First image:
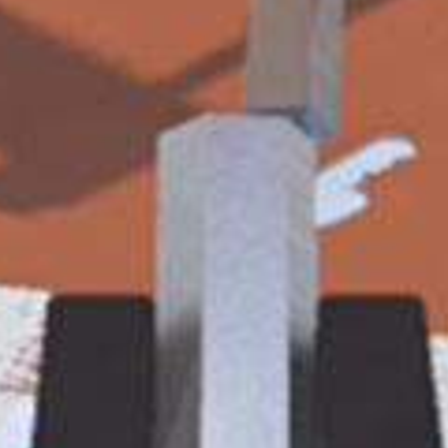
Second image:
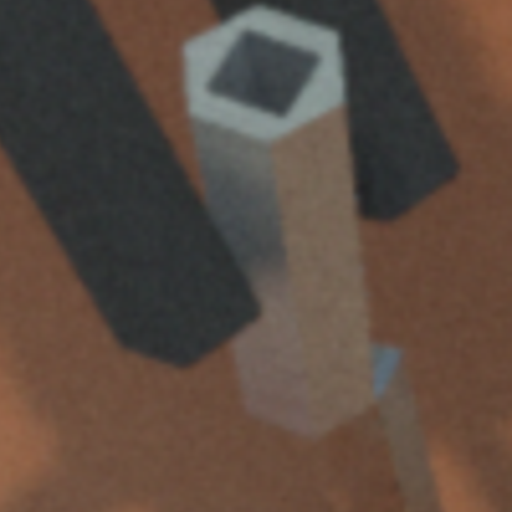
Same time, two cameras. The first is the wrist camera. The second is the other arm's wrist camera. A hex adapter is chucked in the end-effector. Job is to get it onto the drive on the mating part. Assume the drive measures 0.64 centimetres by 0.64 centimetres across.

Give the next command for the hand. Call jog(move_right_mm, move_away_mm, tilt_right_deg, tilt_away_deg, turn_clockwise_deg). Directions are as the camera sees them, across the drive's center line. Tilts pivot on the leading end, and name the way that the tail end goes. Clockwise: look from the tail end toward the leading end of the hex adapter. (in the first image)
jog(4.3, 1.0, -3, -6, -2)
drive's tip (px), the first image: [289, 134]
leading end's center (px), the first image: [238, 135]
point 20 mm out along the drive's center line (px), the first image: [277, 363]
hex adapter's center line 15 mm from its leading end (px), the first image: [236, 312]
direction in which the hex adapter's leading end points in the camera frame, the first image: [0.00, -0.94, 0.35]
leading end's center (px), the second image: [309, 379]
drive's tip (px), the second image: [354, 362]
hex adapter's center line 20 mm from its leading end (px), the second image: [289, 242]
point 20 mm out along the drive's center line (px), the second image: [312, 218]
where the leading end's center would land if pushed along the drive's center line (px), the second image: [311, 385]
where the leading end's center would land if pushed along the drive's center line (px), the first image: [238, 126]
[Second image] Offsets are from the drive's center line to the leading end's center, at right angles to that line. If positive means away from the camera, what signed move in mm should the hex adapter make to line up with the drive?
+1.0 mm
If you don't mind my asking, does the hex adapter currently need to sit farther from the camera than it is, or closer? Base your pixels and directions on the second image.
farther
